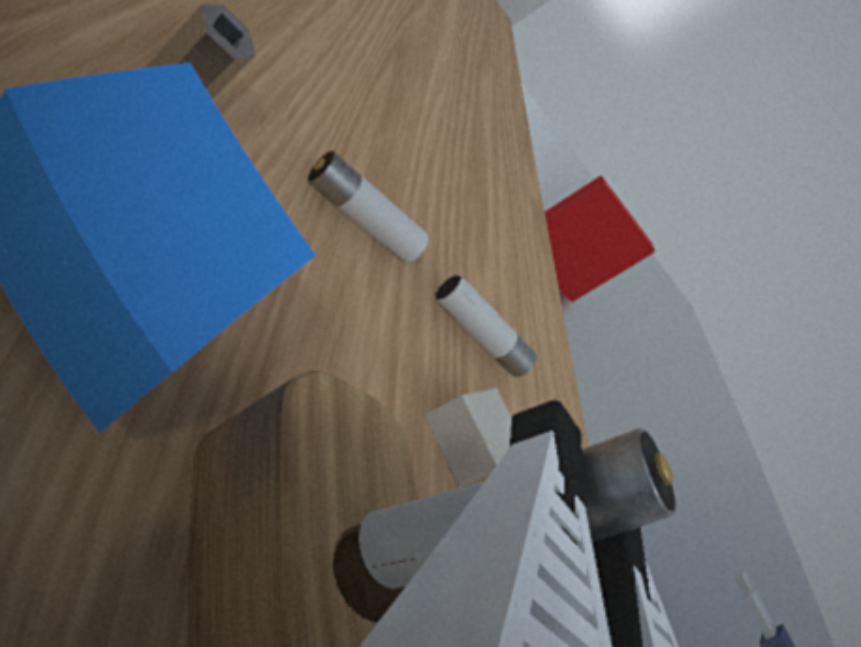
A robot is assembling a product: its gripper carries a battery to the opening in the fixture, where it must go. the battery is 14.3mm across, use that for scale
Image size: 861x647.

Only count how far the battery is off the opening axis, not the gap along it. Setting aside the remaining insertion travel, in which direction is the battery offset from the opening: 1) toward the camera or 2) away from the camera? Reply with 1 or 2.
2
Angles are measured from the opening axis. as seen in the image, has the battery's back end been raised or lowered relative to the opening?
it's been lowered.
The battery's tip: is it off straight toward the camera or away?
Toward, by 5.9°.
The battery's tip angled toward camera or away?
toward
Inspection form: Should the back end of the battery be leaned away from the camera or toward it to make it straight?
The back end should be leaned 5.9° toward the camera.
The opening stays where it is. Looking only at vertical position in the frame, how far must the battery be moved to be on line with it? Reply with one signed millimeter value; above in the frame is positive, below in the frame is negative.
-3.7 mm
